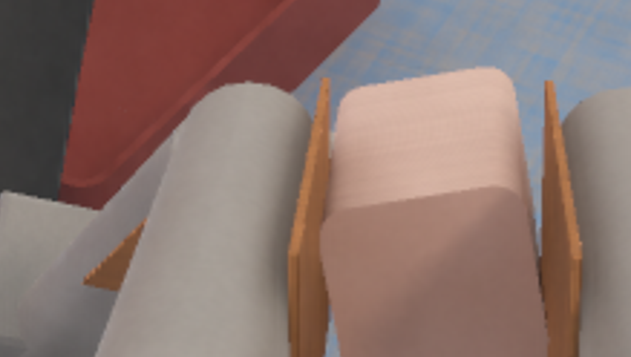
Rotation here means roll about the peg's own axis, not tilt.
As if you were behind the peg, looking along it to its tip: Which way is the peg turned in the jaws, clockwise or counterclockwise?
counterclockwise
